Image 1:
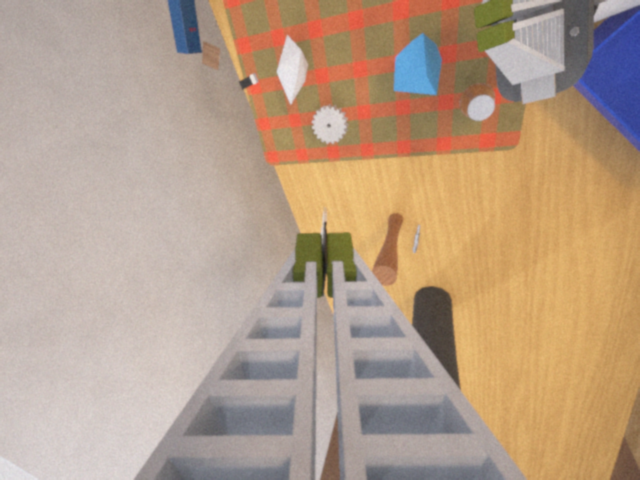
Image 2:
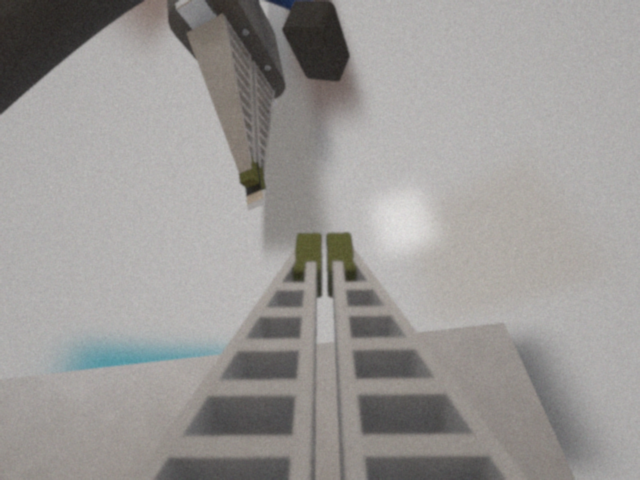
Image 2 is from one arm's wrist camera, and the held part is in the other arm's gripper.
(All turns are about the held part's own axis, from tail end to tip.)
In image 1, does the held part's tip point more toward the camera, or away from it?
away

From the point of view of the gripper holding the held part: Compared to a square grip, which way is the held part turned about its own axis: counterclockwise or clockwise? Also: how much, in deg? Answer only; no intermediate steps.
clockwise, 6 deg
